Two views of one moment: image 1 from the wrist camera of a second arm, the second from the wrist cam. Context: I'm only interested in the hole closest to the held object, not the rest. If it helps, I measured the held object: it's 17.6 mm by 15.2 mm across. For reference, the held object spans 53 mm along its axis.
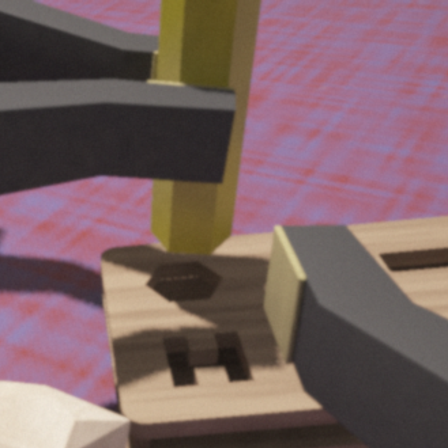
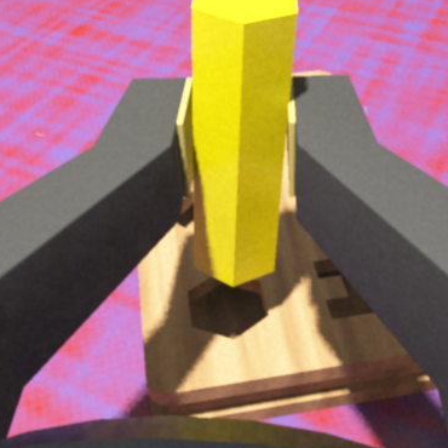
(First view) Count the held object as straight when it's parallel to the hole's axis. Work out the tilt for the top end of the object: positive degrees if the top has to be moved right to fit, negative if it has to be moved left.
-3.2°
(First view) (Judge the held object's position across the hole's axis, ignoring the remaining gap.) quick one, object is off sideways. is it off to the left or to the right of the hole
to the right
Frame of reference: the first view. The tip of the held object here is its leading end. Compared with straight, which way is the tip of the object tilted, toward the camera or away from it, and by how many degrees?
Away from the camera, 3.0°
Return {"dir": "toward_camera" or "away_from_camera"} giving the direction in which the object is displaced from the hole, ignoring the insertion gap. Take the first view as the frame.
{"dir": "toward_camera"}
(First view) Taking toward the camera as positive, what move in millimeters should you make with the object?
-2 mm
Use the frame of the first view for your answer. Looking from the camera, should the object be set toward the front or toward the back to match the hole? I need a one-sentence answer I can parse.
It should be set toward the back.
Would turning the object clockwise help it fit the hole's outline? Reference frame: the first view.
No.
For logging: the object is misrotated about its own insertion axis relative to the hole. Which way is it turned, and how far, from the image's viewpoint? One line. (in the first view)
clockwise 11.5 degrees
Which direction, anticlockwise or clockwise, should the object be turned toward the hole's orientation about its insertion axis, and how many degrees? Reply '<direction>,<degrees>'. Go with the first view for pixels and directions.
anticlockwise,11.5
